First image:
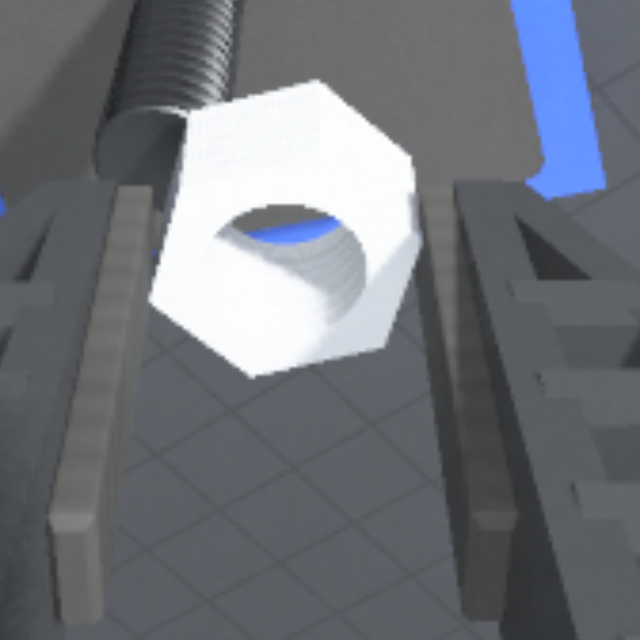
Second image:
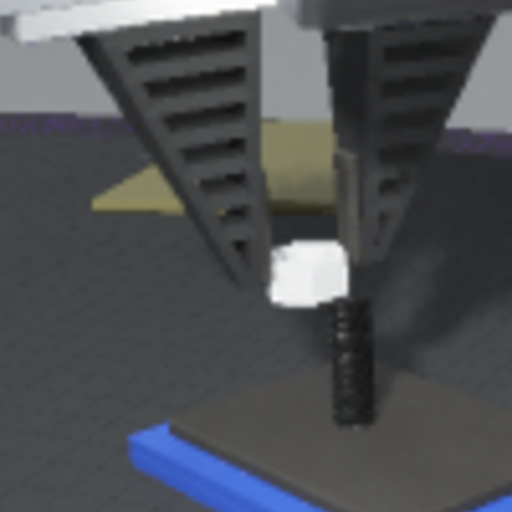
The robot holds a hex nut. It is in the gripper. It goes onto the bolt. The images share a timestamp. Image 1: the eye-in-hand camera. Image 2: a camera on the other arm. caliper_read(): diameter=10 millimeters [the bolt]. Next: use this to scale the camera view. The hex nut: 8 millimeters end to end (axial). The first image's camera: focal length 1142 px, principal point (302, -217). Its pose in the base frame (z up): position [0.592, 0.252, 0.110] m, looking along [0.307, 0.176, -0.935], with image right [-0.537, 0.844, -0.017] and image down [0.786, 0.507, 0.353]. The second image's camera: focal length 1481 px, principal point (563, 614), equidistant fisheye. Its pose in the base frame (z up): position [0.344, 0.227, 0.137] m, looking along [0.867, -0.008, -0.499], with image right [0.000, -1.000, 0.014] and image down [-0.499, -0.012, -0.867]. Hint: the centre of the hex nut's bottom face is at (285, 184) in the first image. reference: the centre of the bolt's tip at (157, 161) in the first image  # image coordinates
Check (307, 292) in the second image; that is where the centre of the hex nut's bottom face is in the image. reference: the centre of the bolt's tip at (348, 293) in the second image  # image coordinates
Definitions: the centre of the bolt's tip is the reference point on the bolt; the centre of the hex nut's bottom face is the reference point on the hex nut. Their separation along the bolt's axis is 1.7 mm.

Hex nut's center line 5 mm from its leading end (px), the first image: (285, 233)
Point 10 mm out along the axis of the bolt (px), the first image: (136, 263)
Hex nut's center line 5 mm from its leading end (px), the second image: (305, 270)
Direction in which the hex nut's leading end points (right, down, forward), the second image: [0.00, 0.85, 0.53]
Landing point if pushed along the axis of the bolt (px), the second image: (307, 300)
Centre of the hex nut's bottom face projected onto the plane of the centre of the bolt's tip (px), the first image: (285, 168)

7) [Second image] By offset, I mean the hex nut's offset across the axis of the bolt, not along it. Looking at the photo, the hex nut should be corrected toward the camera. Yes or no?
No

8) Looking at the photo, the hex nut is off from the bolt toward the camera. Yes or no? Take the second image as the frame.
Yes

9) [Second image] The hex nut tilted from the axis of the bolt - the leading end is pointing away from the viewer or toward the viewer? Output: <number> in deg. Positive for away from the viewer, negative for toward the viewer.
2
